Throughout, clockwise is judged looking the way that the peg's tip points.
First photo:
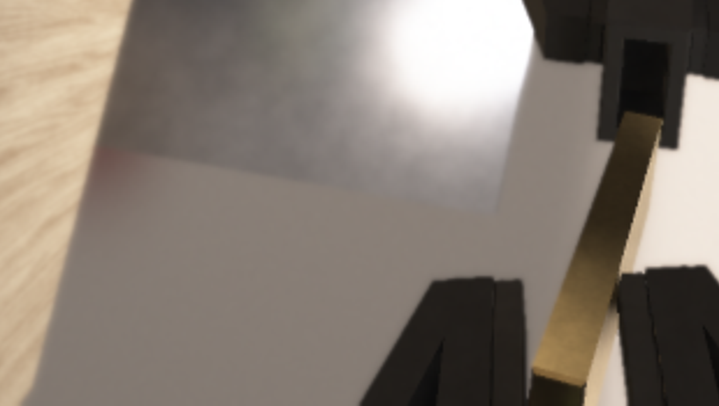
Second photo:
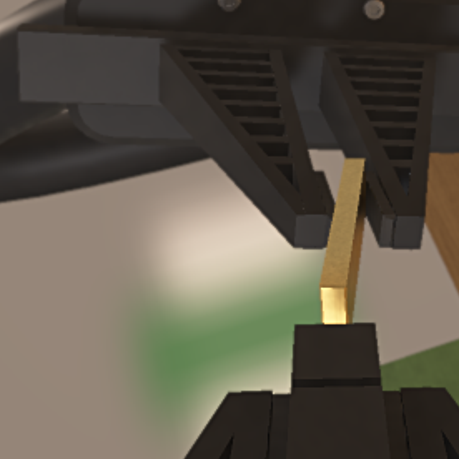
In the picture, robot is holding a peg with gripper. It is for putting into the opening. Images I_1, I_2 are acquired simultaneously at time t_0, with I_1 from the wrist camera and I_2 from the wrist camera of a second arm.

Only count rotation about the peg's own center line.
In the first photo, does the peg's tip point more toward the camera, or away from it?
away
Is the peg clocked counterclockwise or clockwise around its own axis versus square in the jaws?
clockwise
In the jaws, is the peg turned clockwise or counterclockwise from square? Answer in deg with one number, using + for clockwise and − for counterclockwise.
9.4
